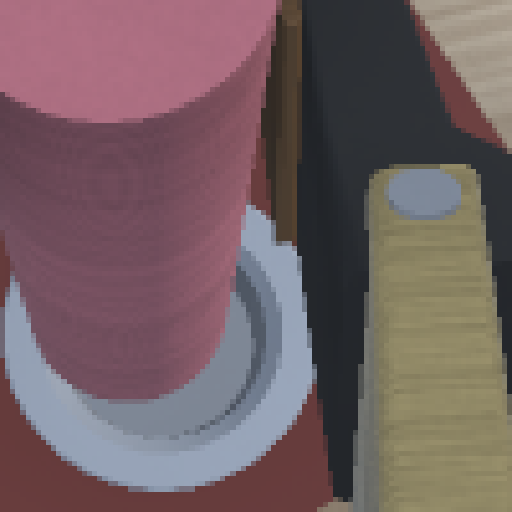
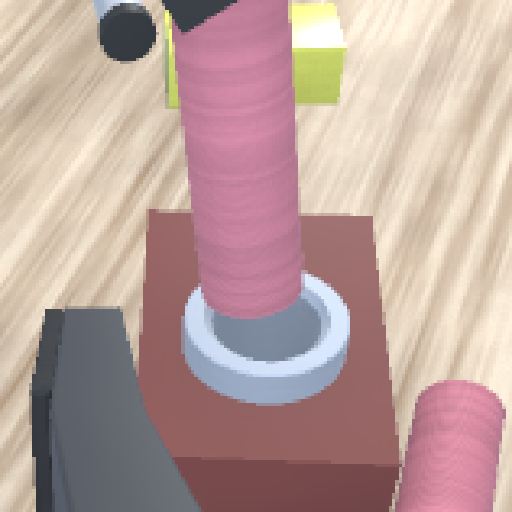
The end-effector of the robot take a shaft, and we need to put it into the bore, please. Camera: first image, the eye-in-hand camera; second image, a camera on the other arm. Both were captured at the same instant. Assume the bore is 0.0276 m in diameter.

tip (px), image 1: (127, 306)
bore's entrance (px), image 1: (161, 333)
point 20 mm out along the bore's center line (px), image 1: (162, 325)
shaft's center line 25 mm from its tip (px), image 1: (124, 256)
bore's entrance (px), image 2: (266, 317)
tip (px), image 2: (252, 286)
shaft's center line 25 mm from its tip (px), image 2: (245, 199)
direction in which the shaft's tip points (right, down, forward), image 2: [0.15, 0.71, 0.69]
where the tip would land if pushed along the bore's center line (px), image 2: (248, 322)
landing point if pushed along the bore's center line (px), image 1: (128, 312)

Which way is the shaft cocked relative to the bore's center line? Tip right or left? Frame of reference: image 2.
right

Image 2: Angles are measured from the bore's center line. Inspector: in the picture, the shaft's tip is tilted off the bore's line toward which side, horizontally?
Right

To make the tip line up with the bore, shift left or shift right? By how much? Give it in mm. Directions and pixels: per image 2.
4.4 mm right

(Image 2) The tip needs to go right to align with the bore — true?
yes

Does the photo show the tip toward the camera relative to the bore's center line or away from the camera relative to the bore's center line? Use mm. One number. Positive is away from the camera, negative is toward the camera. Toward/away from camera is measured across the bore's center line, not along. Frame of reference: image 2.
-2.5

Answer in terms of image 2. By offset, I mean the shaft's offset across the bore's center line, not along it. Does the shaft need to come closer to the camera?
No.

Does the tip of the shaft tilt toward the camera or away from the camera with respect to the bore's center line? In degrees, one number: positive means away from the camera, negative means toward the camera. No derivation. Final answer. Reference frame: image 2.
-3.9

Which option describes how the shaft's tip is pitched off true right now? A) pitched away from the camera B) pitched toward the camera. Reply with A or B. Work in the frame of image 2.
B

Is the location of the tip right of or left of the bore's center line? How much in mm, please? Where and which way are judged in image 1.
4.2 mm left
